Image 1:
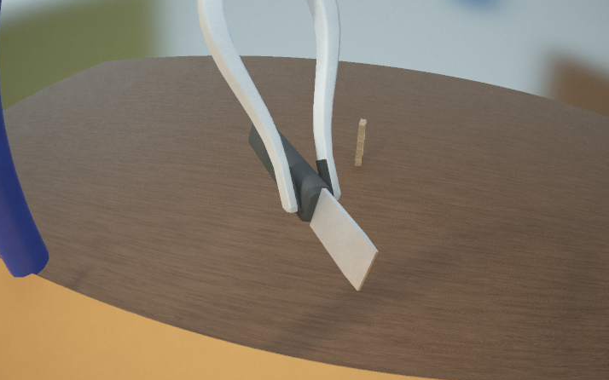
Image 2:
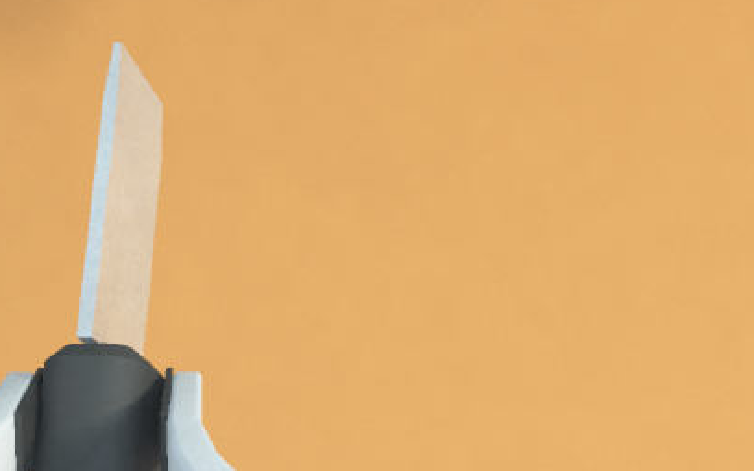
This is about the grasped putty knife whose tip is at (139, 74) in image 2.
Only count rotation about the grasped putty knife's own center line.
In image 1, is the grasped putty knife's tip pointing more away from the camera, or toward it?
Toward
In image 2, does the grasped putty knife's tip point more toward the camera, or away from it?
Away
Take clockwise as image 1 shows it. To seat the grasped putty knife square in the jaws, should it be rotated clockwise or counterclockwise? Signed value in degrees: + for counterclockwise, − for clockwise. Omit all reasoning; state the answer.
16
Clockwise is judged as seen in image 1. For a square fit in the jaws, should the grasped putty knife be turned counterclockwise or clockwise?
Counterclockwise
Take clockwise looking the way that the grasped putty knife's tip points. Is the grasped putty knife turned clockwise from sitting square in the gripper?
No
